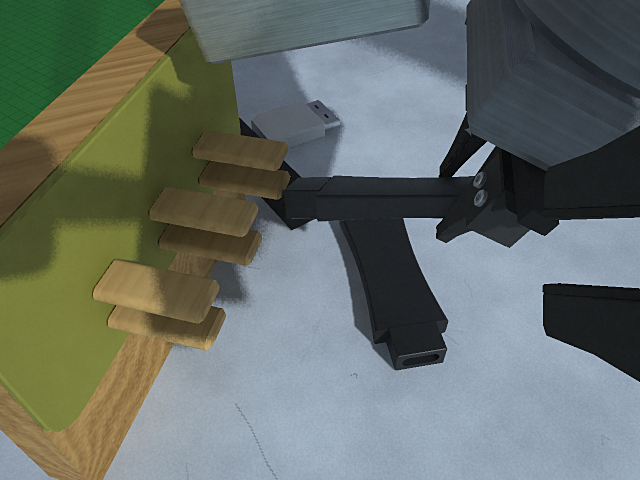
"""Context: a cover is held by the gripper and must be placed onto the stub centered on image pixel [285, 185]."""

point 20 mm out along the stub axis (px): [333, 194]
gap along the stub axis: 4.8 mm
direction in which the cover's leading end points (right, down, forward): [-0.97, -0.02, 0.25]
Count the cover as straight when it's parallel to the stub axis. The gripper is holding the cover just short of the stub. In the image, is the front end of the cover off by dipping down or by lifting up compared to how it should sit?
down
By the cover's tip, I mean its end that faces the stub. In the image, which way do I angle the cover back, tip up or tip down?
Tip up
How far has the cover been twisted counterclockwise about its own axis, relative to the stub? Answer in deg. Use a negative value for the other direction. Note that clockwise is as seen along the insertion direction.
-25
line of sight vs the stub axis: 75°
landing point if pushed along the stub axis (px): [280, 195]
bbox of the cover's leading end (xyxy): [282, 176, 300, 219]
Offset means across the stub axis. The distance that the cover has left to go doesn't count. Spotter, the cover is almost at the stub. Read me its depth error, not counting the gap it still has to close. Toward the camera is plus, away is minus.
+5.2 mm
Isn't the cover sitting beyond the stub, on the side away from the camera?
No
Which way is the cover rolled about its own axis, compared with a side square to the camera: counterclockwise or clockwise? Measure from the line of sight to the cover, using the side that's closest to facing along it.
counterclockwise
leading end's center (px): [292, 197]
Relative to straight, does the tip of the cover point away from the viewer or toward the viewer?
away
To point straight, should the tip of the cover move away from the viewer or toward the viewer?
toward
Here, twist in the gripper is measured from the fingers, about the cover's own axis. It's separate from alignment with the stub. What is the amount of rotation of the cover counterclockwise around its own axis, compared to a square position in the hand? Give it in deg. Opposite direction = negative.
-25
